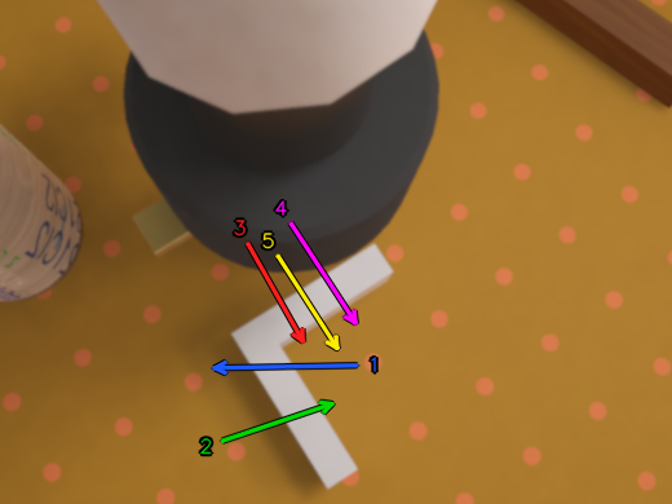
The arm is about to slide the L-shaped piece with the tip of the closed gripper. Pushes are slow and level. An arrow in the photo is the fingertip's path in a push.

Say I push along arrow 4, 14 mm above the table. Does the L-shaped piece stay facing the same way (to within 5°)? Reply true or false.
false
